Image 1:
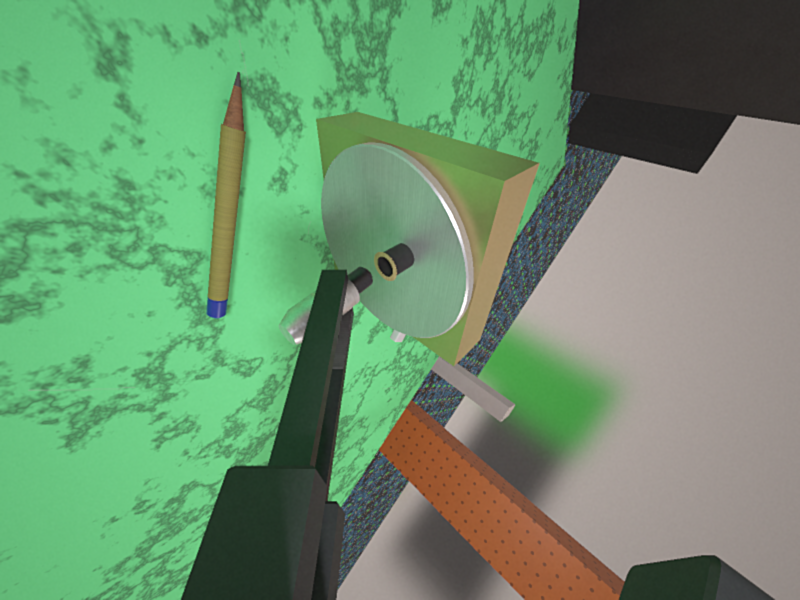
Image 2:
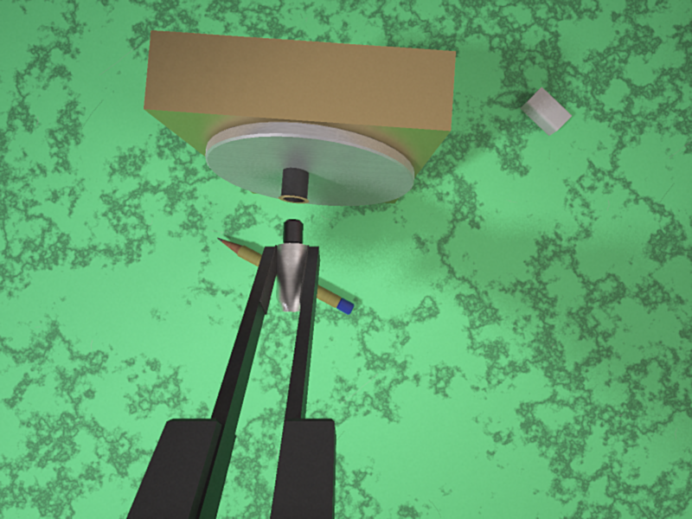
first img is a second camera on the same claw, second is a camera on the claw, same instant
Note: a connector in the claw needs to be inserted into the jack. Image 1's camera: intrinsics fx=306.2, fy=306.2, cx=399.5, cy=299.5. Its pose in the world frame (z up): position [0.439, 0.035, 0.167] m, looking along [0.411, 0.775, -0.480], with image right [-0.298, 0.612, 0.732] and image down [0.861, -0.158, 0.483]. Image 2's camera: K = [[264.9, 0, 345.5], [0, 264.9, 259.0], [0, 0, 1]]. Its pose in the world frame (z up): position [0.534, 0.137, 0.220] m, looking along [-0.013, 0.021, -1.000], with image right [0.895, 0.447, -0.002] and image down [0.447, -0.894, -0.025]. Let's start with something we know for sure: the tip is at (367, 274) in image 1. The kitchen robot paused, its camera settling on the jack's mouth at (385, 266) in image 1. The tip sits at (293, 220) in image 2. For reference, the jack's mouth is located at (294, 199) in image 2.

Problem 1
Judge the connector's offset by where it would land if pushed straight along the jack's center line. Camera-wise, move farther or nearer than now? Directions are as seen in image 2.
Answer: Nearer

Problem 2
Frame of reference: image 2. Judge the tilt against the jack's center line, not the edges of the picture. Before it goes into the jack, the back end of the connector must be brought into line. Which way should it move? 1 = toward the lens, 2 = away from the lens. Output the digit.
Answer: 2

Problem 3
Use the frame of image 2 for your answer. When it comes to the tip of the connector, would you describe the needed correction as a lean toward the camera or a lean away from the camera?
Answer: Toward

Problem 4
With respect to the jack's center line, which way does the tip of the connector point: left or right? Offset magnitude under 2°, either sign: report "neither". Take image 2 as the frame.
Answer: Left

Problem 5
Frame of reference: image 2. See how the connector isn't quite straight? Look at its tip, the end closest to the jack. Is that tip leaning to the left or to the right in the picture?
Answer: Left

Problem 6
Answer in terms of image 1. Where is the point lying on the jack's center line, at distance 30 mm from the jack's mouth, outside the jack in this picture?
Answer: (339, 293)

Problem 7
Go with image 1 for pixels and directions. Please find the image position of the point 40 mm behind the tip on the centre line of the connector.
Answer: (304, 322)

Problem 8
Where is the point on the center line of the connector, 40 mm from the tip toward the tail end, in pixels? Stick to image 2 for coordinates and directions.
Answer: (292, 293)

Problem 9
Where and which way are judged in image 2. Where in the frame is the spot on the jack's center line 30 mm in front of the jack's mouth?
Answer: (289, 254)

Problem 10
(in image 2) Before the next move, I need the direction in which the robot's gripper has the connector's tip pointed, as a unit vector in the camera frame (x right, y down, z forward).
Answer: [0.00, -0.99, 0.10]

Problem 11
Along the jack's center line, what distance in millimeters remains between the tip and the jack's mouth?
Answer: 11.0 mm

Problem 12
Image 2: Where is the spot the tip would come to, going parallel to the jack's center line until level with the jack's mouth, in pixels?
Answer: (295, 200)

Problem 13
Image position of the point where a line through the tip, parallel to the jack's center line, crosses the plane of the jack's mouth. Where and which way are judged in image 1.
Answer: (382, 265)
